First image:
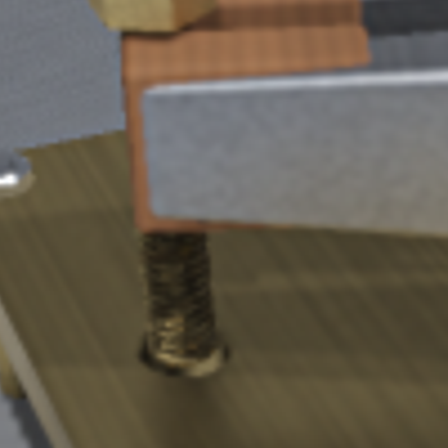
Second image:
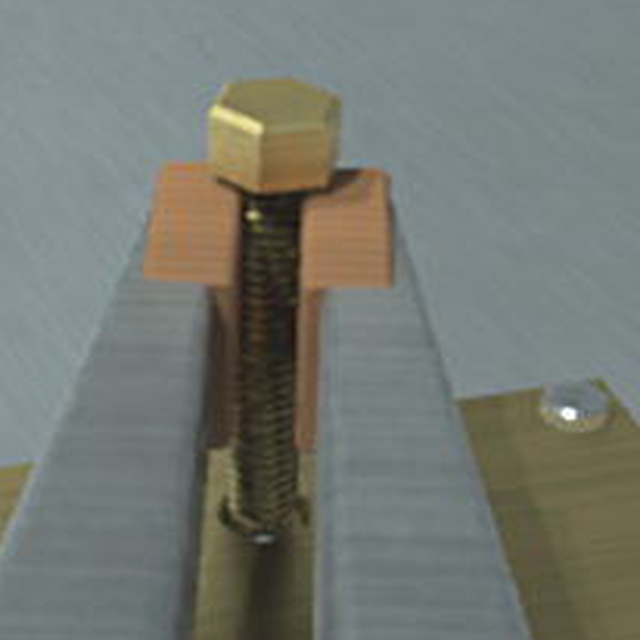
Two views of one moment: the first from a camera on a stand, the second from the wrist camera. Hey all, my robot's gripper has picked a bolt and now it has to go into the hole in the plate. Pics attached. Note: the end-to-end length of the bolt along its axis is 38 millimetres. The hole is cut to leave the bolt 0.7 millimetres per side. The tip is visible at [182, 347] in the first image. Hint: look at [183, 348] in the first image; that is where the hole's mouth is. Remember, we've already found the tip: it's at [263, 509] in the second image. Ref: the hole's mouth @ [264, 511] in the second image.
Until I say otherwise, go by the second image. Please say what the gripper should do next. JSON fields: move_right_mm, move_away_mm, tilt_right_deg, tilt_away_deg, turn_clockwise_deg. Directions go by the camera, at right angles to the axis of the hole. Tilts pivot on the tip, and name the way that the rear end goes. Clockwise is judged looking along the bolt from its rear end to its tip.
{"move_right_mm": 0.1, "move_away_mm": -0.1, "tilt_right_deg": 0, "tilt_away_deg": 0, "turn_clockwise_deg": 0}
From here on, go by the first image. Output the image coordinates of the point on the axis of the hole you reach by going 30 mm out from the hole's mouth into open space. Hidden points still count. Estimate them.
[155, 33]
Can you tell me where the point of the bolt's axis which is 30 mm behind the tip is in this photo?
[154, 32]
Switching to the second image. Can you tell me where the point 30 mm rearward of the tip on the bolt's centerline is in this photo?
[273, 193]
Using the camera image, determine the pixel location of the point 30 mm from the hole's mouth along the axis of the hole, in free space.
[274, 196]
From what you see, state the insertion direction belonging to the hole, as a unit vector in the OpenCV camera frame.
[-0.04, 0.89, 0.45]
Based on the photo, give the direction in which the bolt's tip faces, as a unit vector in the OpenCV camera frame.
[-0.04, 0.89, 0.45]
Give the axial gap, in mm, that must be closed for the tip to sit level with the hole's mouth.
0.2 mm
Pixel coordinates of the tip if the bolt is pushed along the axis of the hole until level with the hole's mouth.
[263, 510]
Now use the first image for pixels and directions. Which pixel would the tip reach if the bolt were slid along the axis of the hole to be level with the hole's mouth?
[182, 349]
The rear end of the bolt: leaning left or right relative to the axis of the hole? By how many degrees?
0.0°
